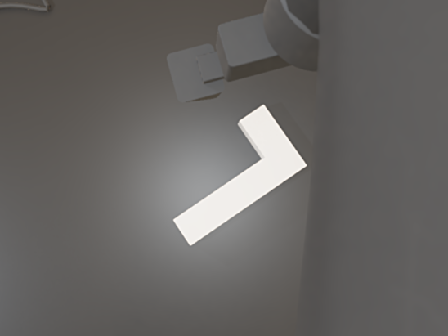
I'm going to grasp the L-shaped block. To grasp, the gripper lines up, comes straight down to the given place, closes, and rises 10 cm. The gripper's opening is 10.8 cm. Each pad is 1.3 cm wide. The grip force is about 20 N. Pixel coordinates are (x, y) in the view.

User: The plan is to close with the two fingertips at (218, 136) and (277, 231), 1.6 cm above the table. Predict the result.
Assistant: It's held firmly, and lifts cleanly.
